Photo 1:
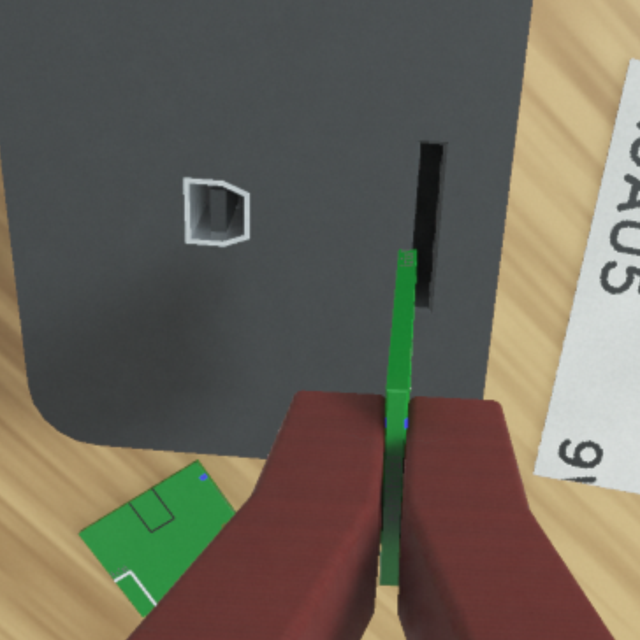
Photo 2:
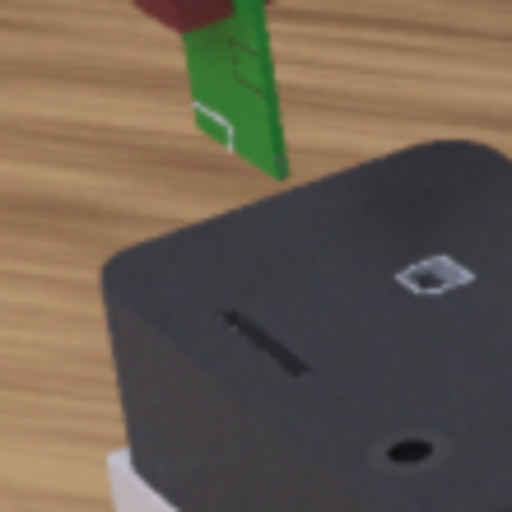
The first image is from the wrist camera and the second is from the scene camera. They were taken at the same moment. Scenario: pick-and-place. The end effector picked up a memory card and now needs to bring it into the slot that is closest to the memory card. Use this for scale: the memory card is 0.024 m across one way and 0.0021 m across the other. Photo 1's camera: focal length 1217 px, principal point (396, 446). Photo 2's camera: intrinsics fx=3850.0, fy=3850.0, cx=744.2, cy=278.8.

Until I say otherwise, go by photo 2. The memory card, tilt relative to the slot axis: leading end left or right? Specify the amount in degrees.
0°

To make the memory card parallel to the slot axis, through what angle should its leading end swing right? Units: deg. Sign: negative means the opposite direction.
0
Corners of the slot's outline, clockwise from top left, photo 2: (217, 312), (235, 305), (314, 367), (296, 374)

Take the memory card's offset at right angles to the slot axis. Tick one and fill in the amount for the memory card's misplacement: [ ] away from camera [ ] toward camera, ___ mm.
Away from camera, 1.6 mm

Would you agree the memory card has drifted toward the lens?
No
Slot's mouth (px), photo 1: (424, 230)
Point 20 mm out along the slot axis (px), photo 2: (247, 222)
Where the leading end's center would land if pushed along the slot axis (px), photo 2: (270, 333)
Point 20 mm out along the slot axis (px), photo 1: (419, 294)
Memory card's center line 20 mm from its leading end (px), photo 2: (223, 30)
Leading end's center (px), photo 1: (403, 340)
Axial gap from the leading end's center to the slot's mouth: 30.5 mm
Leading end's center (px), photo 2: (243, 153)
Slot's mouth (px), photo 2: (265, 339)

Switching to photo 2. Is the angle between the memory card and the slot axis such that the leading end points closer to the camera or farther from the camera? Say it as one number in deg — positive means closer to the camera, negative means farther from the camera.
-1
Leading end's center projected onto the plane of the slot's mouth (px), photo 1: (413, 236)

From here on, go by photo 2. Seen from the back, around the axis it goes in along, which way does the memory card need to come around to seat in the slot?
Clockwise
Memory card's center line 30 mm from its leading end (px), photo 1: (393, 482)

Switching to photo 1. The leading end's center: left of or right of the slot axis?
Left

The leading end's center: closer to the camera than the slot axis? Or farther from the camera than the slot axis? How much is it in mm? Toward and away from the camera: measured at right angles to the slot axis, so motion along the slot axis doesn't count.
Farther, 1.1 mm

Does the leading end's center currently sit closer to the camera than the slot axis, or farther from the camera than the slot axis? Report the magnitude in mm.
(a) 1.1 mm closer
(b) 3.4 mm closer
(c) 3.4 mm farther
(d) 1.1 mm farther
d
